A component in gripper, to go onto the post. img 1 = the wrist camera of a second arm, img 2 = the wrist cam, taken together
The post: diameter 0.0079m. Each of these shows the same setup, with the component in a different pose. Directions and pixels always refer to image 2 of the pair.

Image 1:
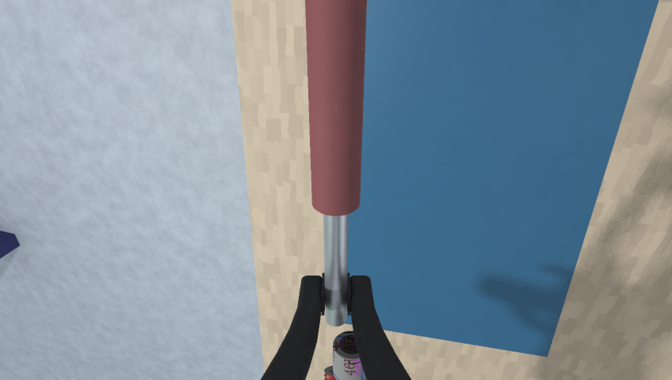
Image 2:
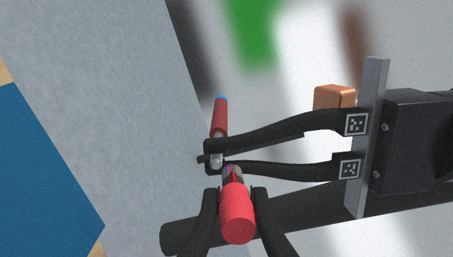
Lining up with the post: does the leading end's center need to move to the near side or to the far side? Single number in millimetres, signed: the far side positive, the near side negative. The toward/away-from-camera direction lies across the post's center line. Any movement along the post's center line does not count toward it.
-4.7
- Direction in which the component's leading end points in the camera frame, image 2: [-0.04, -0.35, 0.94]
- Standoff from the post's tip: 0.4 mm

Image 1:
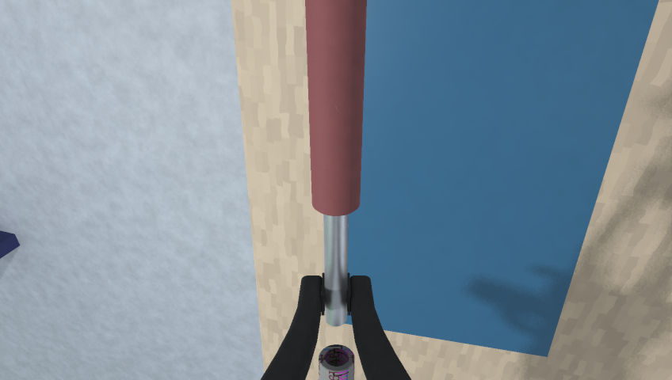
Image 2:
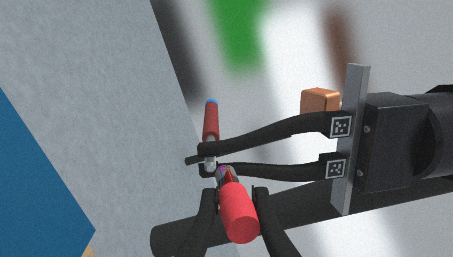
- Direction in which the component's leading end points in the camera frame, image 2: [-0.17, -0.34, 0.93]
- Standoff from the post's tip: 7.3 mm

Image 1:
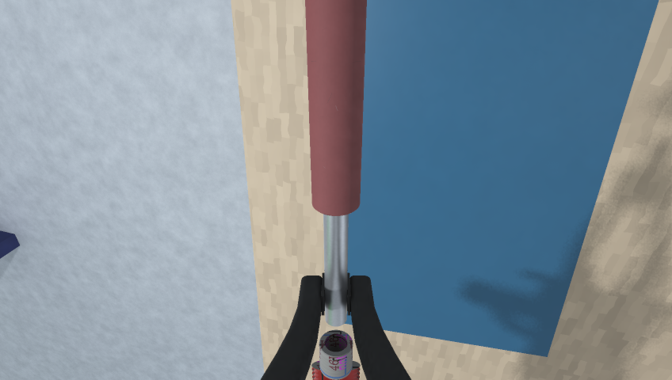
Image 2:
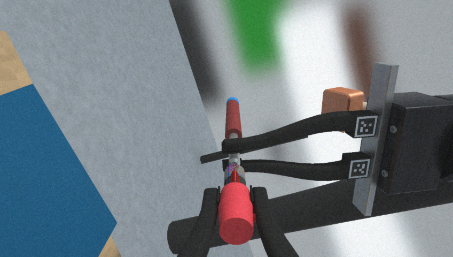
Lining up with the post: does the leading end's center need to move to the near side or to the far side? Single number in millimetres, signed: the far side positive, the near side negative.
0.0
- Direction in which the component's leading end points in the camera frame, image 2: [0.01, -0.35, 0.94]
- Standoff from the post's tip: 11.1 mm

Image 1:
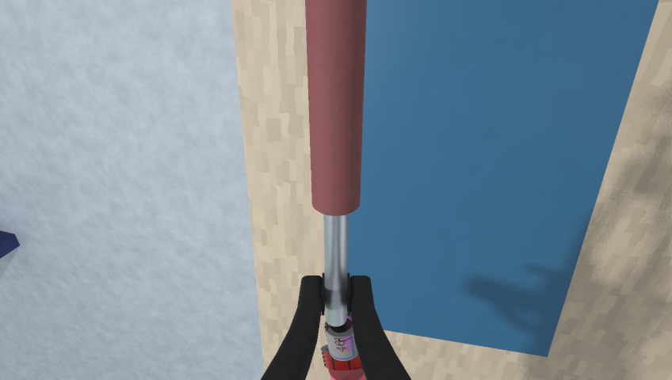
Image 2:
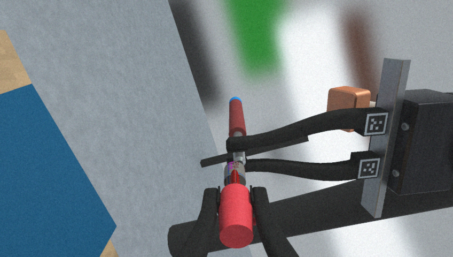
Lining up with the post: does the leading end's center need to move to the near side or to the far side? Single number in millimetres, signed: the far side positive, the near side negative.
-1.8
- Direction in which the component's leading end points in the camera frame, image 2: [0.01, -0.45, 0.89]
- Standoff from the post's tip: 4.8 mm

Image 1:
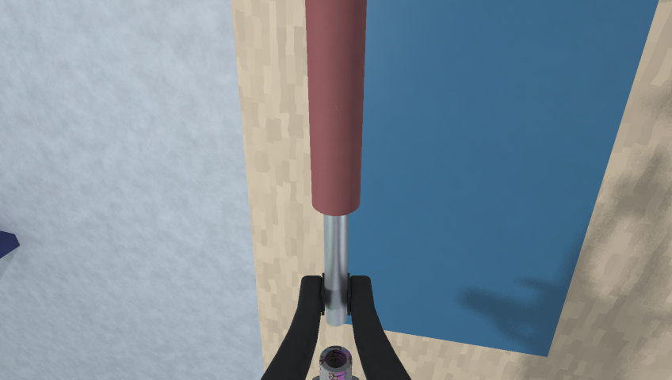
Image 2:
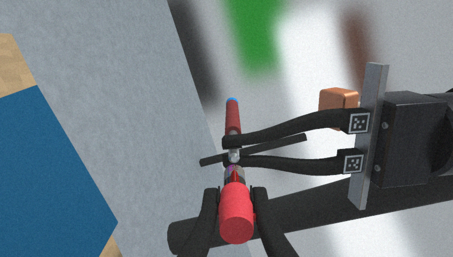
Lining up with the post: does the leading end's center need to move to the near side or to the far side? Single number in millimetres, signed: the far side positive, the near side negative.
0.1
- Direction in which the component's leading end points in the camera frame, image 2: [0.01, -0.34, 0.94]
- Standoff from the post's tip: 20.1 mm
